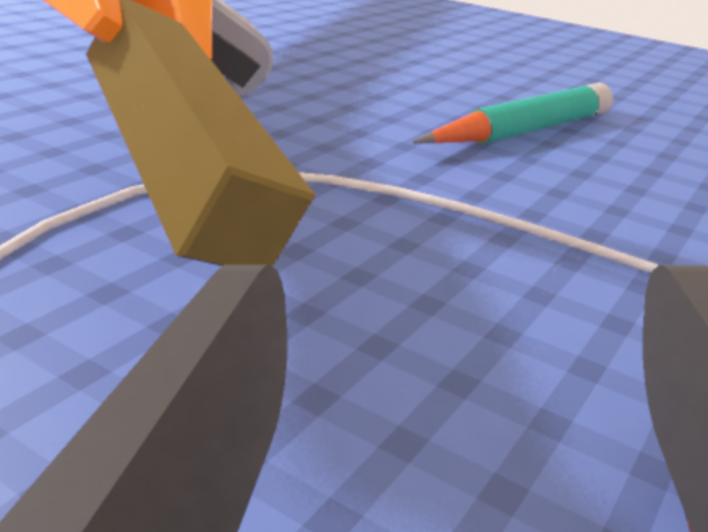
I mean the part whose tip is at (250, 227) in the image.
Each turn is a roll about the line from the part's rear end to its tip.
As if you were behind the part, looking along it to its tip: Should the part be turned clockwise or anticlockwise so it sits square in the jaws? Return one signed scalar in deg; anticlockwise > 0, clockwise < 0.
10
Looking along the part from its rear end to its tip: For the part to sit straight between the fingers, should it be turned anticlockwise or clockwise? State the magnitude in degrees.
10° anticlockwise
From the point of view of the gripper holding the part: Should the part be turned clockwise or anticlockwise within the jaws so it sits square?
anticlockwise
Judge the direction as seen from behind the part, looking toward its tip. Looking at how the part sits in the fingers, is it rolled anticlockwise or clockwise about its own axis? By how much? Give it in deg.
10° clockwise
